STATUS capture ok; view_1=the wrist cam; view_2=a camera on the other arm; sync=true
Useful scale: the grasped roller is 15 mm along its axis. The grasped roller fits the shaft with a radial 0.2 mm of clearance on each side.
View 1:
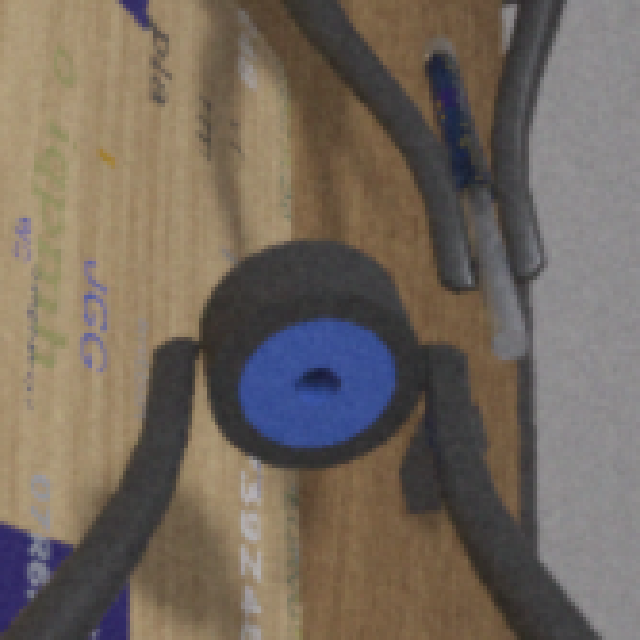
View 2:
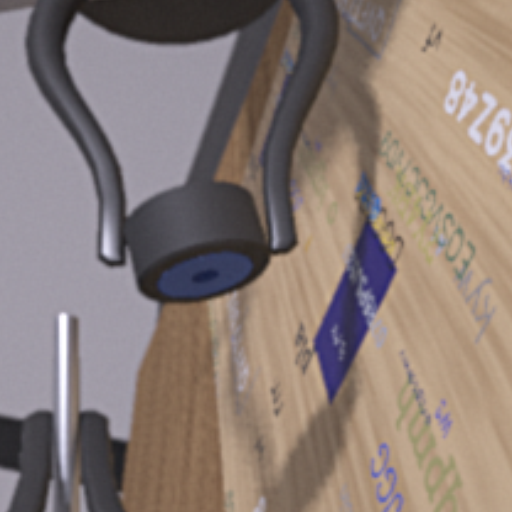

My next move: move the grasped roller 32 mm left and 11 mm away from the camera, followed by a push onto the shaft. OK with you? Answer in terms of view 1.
No. That move goes the wrong way. Swing the grasped roller's back end 9.7° left and 2.7° toward the camera, pivoting on its leading end. Move the grasped roller 32 mm right and 11 mm away from the camera. Then push it straight on.
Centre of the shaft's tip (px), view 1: (510,344)
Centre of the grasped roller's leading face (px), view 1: (301,326)
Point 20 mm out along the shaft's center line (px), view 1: (527,420)
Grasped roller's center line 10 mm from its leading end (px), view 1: (311,364)
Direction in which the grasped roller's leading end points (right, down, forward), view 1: [-0.15, -0.53, 0.84]
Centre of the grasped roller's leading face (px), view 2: (205,276)
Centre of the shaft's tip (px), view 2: (66,319)
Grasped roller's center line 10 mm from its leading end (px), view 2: (195,237)
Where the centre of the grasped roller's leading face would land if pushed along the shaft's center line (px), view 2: (206,299)
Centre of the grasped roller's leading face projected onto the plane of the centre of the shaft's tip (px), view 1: (301,306)
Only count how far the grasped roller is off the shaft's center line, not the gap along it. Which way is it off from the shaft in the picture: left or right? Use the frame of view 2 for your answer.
Right
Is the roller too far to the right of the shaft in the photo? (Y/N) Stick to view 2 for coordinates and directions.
Y
